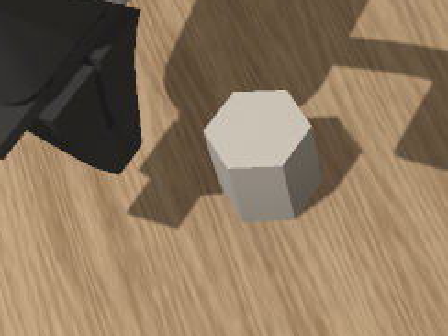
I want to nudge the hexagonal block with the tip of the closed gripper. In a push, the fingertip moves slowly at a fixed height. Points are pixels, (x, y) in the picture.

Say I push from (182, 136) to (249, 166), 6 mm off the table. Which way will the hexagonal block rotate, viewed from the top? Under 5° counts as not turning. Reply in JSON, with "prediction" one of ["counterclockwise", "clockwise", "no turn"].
{"prediction": "no turn"}
